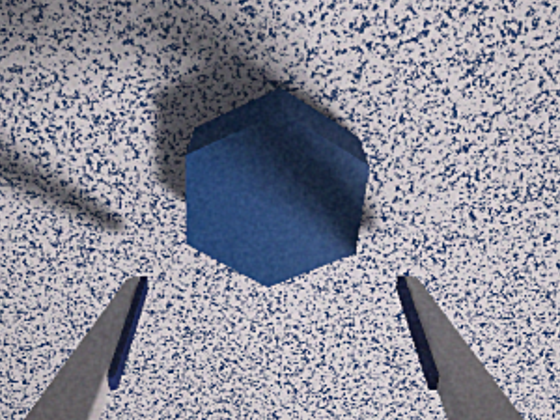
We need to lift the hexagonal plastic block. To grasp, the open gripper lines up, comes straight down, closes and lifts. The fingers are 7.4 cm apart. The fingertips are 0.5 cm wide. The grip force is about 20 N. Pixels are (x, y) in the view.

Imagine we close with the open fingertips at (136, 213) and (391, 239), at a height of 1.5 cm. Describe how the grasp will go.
It's held firmly, and lifts cleanly.
